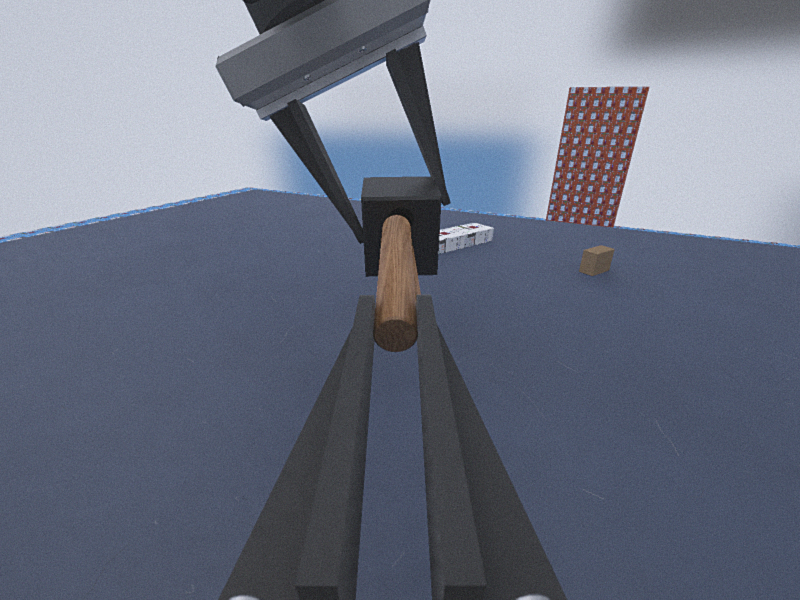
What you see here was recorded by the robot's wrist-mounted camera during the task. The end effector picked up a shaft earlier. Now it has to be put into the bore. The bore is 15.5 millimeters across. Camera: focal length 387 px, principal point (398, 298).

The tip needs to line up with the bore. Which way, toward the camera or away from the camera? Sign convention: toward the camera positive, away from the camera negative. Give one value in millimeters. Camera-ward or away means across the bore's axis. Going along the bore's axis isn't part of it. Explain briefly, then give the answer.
Tip at (396, 228), bore at (401, 219)
Gap along the axis ≈ 20.3 mm
Pushed straight in, it lands at (395, 215)
Its miss has a component of 5.4 px toward the camera
Scale that way ≈ 1.61 px/mm
Offset = 5.4 / 1.61 = 3.4 mm
Final answer: -3.4
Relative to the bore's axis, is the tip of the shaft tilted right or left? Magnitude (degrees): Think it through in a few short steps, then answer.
Tip at (396, 228)
50 mm back along its center line: (396, 270)
If it were straight, that would be at (400, 270)
The difference has a component of 4.2 px left
At about 2.27 px/mm, that's 4.2 / 2.27 = 1.9 mm
Its rear end leans asin(1.9 / 50) = 2° that way, so its tip points right
Final answer: 2 deg right
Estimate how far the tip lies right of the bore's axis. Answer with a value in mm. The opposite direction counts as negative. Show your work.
Tip at (396, 228), bore at (401, 219)
Gap along the axis ≈ 20.3 mm
Pushed straight in, it lands at (395, 215)
Its miss has a component of 5.2 px left
Scale that way ≈ 1.68 px/mm
Offset = 5.2 / 1.68 = 3.1 mm
Final answer: -3.1
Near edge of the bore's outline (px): (399, 207)
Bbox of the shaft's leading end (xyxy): [384, 216, 408, 239]
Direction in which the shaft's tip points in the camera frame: [0.00, -0.53, 0.85]
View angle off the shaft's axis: 21 deg
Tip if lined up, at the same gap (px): (402, 233)
